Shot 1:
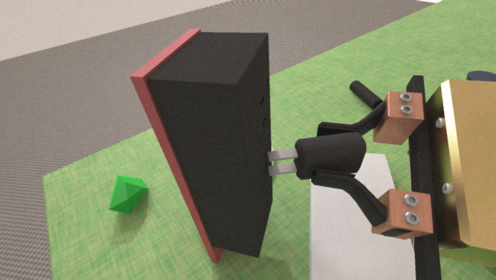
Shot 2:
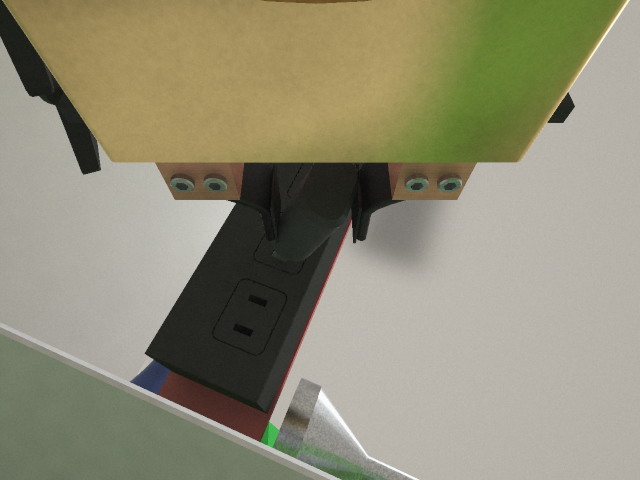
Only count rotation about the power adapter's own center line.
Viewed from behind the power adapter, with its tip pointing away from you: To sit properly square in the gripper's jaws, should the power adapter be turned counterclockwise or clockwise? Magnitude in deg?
21.8 deg counterclockwise

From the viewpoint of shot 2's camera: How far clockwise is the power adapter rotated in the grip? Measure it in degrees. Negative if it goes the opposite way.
21.8

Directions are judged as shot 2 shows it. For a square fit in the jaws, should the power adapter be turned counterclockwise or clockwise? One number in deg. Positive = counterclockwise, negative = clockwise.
21.8
